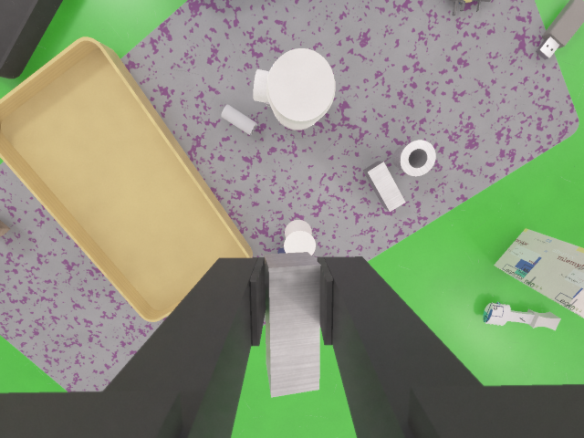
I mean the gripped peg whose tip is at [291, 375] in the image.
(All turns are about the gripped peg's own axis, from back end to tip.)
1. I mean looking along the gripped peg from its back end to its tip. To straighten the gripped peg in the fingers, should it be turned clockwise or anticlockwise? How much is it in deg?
11 degrees clockwise

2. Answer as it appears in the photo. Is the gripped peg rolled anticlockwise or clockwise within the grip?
Anticlockwise

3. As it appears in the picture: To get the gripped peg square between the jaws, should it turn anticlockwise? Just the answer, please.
No
